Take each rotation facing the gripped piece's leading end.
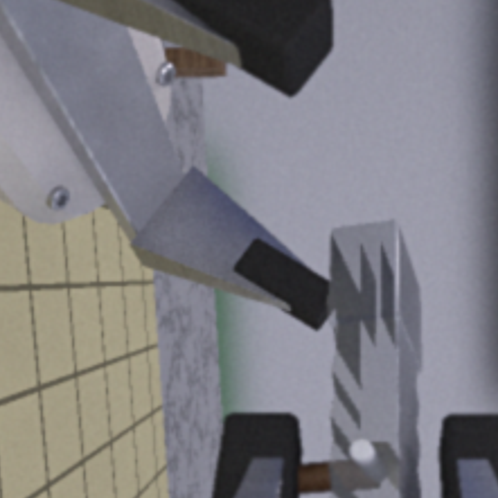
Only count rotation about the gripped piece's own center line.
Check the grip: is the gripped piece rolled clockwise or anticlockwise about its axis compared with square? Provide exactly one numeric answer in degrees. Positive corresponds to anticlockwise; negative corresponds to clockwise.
-13.7
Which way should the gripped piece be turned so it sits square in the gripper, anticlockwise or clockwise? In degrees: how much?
anticlockwise, 13.7 degrees
